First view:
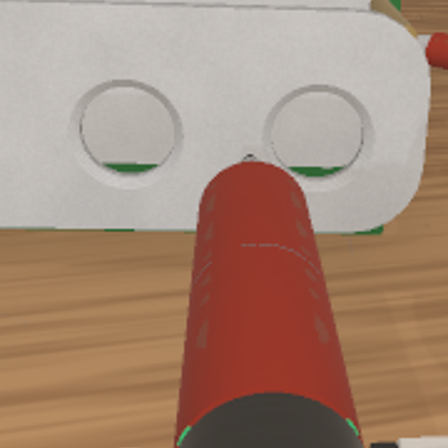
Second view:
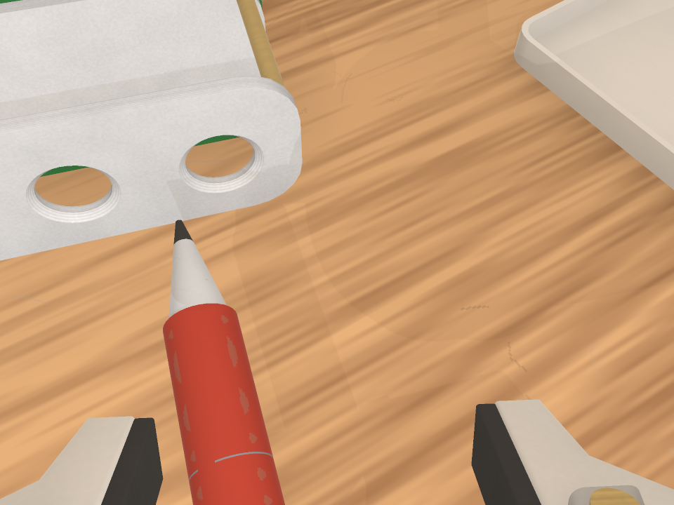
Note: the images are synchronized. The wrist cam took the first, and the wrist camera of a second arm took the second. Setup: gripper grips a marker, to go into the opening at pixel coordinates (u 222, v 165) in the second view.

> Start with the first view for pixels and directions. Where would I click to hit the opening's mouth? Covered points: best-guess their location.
[318, 139]
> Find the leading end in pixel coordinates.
[249, 158]
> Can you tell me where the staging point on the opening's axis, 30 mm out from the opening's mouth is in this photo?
[329, 189]
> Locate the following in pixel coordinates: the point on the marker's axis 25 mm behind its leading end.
[252, 200]
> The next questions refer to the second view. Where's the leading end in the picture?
[178, 221]
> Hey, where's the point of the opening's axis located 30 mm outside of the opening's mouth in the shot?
[244, 253]
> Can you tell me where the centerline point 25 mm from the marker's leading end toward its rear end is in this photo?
[196, 302]
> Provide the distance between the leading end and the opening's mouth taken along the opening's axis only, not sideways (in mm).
16.7
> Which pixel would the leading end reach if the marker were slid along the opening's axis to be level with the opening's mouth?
[169, 173]
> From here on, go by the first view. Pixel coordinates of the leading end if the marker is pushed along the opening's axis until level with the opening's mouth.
[249, 133]
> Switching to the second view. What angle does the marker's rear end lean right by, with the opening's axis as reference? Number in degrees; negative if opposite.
+1
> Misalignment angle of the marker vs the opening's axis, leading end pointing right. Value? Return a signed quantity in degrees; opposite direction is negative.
-1
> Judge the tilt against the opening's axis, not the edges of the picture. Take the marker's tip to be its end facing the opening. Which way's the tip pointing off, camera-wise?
Away from the camera.
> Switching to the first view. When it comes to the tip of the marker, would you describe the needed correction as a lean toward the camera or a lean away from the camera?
Toward
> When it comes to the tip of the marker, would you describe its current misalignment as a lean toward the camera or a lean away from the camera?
Away
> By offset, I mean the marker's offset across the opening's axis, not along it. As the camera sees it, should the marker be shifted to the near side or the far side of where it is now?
the far side
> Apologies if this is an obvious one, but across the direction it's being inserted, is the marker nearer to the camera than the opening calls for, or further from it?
nearer
